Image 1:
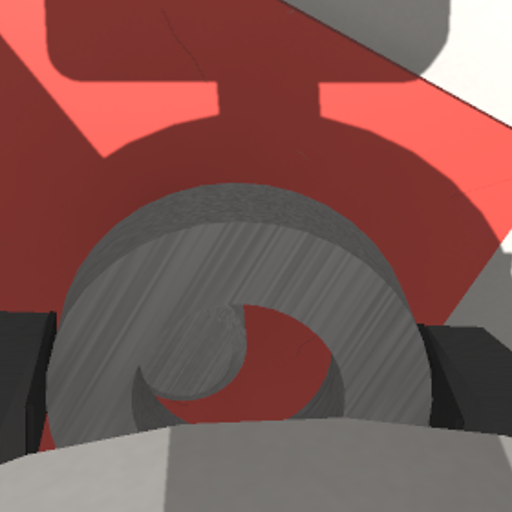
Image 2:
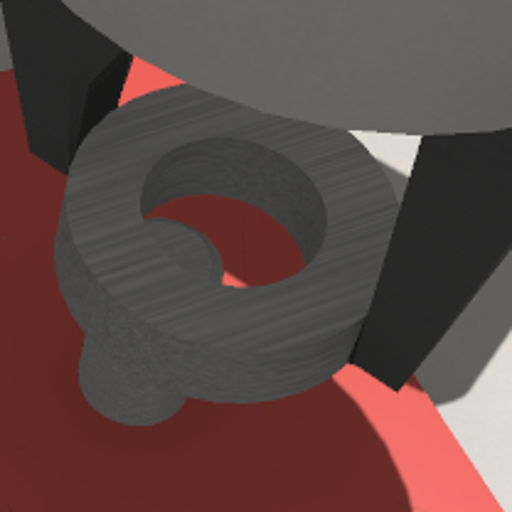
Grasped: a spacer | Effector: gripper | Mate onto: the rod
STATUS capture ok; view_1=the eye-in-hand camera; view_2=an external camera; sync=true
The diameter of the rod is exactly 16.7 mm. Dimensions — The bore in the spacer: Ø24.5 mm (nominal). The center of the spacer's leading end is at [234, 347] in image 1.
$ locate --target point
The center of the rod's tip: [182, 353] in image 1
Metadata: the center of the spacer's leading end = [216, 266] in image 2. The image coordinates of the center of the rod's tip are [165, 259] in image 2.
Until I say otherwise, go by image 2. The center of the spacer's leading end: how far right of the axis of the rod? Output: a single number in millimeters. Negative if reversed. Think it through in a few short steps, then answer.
Leading end at [216, 266], rod at [165, 259]
Gap along the axis ≈ 2.1 mm
Pushed straight on, it lands at [213, 274]
Its miss has a component of 50.8 px right
Scale that way ≈ 7.41 px/mm
Offset = 50.8 / 7.41 = 6.9 mm
Answer: 6.9

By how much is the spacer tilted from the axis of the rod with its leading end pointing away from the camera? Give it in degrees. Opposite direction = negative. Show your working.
If it were straight, the spacer would be seen about 35° from end-on
It's seen about 37° from end-on
Its rear end leans 37 - 35 = 2° farther from the camera, so its leading end points closer to the camera
Answer: -2

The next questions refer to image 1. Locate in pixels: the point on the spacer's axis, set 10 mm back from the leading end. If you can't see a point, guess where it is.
[237, 389]

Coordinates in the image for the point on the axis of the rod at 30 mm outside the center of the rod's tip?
[180, 504]

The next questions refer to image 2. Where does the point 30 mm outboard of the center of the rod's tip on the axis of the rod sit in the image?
[200, 127]

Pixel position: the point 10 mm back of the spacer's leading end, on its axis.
[229, 222]

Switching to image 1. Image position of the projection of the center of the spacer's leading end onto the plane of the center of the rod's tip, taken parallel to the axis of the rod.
[233, 339]

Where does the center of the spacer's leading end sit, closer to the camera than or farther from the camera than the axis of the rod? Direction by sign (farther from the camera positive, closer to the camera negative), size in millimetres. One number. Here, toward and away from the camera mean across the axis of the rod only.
-1.8

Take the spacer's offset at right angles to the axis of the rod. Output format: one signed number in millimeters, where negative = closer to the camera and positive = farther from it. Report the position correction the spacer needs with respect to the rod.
1.8
